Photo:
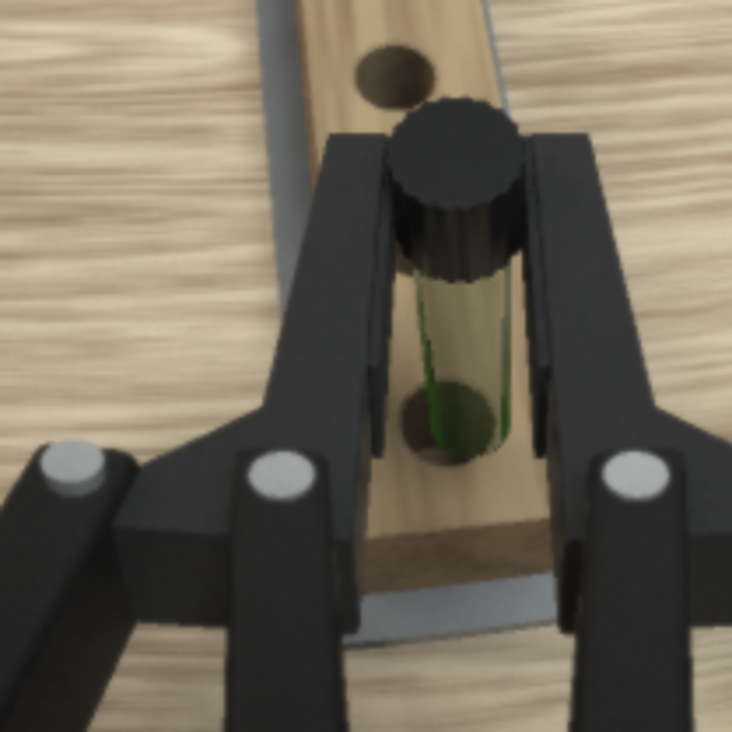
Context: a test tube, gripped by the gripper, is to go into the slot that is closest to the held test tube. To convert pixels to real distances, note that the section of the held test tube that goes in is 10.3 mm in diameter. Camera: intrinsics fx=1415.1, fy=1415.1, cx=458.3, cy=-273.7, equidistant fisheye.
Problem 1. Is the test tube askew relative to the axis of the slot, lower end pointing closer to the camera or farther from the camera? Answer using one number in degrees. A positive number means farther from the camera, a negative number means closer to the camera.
-2
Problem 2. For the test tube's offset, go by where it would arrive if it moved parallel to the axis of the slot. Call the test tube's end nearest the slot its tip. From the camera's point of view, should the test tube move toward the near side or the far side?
Toward the far side.
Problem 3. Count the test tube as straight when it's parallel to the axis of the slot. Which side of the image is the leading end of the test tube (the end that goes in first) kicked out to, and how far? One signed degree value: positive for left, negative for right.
-6°
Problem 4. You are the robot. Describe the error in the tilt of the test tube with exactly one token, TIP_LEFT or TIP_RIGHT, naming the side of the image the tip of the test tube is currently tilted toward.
TIP_RIGHT
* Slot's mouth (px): [448, 421]
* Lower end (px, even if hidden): [471, 425]
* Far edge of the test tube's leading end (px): [477, 393]
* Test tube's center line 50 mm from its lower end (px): [460, 231]
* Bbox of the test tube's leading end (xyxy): [434, 393, 507, 457]
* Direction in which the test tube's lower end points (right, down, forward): [0.03, 0.78, 0.62]
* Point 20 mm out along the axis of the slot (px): [458, 366]
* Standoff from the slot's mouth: 10 mm
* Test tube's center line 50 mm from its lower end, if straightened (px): [507, 250]
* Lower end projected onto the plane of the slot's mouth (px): [465, 450]
